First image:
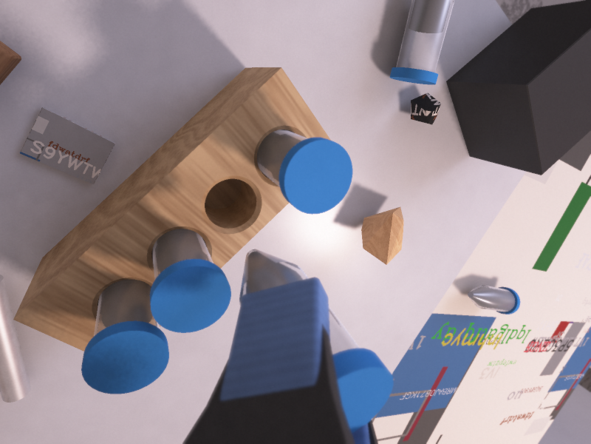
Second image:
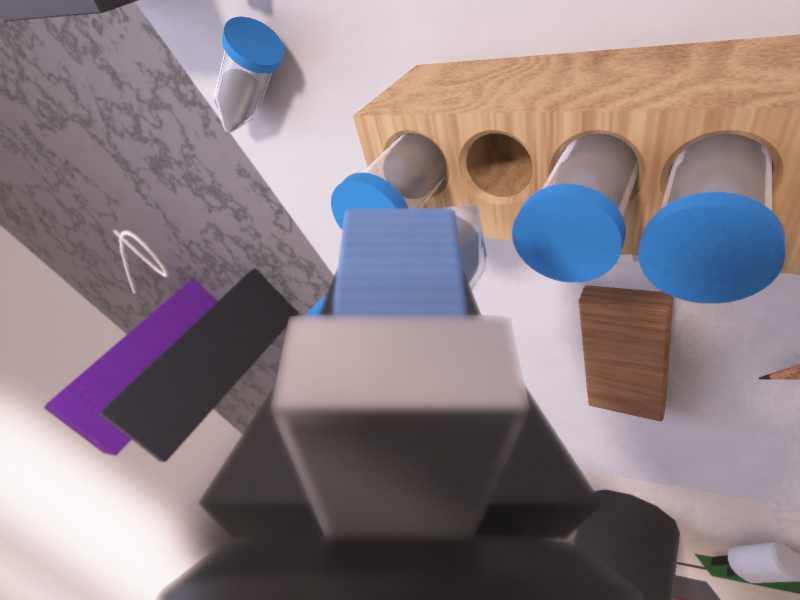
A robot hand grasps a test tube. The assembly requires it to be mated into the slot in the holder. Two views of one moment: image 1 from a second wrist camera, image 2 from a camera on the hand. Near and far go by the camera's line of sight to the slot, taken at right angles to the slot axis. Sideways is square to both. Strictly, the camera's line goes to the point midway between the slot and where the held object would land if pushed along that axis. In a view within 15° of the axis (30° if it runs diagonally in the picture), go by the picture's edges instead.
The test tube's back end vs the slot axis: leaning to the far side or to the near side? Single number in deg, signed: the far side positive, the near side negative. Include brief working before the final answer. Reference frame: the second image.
Tip at (470, 213)
10 mm back along its center line: (458, 230)
If it were straight, that would be at (456, 233)
The difference has a component of 3.2 px to the near side
At about 2.7 px/mm, that's 3.2 / 2.7 = 1.2 mm
Its back end leans asin(1.2 / 10) = 7° that way, so its tip points to the far side
Answer: -7
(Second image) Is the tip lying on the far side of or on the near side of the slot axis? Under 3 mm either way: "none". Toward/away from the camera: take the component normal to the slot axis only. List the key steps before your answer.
The second image: tip at (470, 213), slot at (496, 169)
The first image: tip at (253, 255), slot at (232, 205)
Let g be the gap along the axis, d the offset away from the second image's camera, and s the offset to the right in the second image
s ≈ 1.5 mm
In the second image it looks 13.7 mm out along the axis: 0.57 g + 0.82 d - 0.01 s = 13.7
In the first image it looks 19.6 mm out along the axis: 0.41 g - 0.81 d - 0.42 s = 19.6
Solving: g = 34.7 mm, d = -7.4 mm
Answer: near side
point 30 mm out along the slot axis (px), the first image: (252, 232)
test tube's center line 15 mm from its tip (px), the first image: (267, 280)
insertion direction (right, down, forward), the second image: [0.47, -0.66, 0.58]
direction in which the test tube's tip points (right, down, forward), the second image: [0.44, -0.59, 0.68]
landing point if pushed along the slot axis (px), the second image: (511, 156)
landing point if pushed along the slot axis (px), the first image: (231, 221)
